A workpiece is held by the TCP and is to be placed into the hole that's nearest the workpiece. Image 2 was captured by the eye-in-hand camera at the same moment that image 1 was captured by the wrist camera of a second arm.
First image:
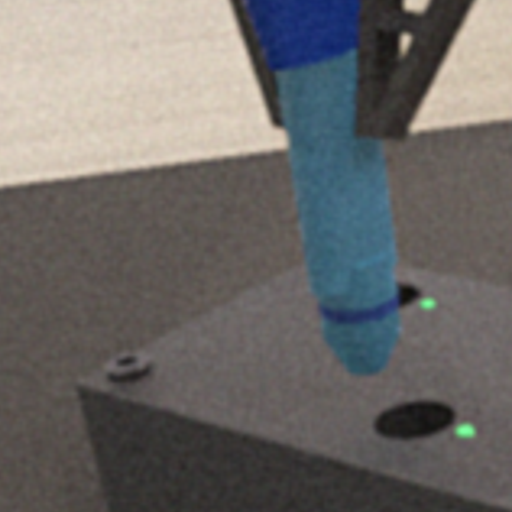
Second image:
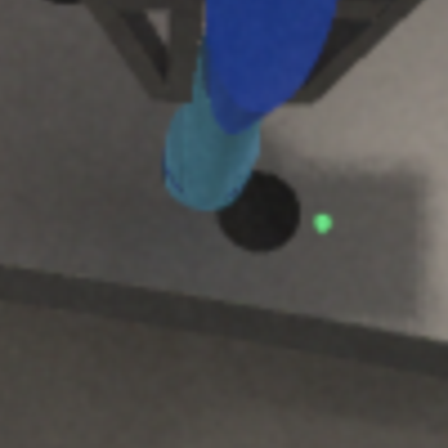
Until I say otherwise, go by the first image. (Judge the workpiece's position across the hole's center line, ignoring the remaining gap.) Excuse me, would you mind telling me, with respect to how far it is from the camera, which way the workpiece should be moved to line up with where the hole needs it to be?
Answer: Nearer the camera

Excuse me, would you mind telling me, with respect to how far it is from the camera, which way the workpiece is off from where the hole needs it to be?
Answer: Too far from the camera

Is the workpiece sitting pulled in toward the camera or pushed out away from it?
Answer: Pushed out away from the camera, 6 mm.

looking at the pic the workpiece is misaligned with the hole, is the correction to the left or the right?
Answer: to the right

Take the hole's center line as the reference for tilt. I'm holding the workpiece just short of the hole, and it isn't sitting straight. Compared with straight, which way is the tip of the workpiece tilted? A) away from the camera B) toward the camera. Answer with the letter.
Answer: A
